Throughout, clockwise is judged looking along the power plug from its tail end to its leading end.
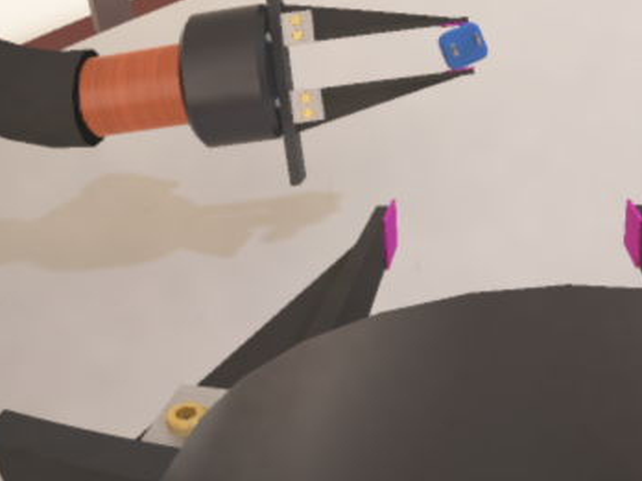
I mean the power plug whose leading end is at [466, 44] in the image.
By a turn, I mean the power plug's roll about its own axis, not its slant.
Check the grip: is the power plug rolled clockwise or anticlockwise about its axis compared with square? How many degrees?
15.9° clockwise

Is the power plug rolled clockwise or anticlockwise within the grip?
Clockwise
